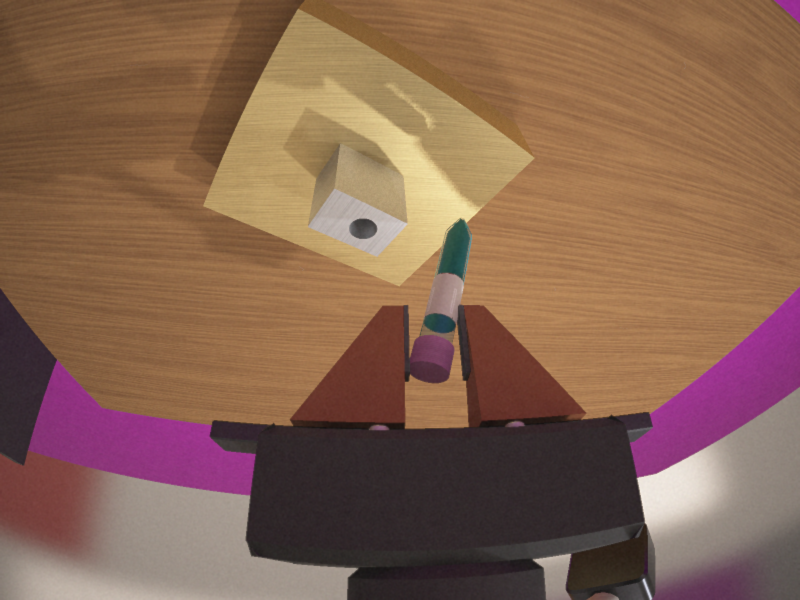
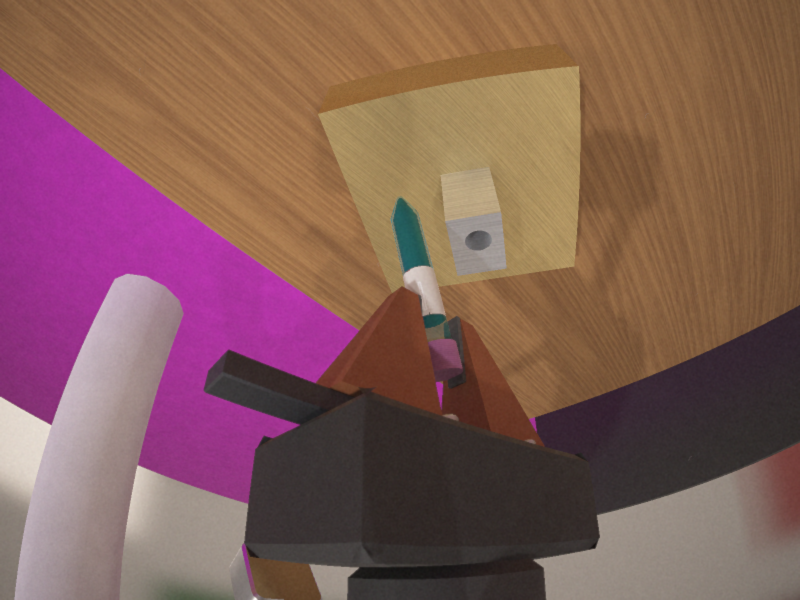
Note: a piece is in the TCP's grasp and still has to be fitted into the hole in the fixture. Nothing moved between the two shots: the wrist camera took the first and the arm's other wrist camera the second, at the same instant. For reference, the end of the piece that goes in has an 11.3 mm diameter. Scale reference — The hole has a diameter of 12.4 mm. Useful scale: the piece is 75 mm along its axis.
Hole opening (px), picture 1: [363, 229]
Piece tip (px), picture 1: [461, 220]
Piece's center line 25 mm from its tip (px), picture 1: [453, 260]
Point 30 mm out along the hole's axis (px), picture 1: [361, 281]
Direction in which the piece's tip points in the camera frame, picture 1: [0.24, -0.75, 0.62]
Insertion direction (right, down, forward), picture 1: [-0.04, -0.78, 0.63]
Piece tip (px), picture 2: [400, 198]
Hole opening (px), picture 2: [478, 240]
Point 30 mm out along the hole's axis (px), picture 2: [486, 291]
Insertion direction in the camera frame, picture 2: [0.03, -0.76, 0.65]
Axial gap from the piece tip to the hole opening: 1 mm
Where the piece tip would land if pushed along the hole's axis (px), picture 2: [400, 196]
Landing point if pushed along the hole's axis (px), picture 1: [461, 217]
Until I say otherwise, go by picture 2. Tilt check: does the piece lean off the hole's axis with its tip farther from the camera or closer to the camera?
Closer
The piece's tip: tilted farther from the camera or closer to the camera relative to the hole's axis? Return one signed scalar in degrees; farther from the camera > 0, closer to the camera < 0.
-13
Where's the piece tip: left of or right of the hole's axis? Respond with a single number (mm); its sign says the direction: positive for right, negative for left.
-32
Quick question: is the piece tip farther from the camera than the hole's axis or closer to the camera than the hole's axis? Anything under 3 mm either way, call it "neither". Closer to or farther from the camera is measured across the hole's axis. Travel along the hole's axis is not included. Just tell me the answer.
Closer
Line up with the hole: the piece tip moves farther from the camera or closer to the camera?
Farther
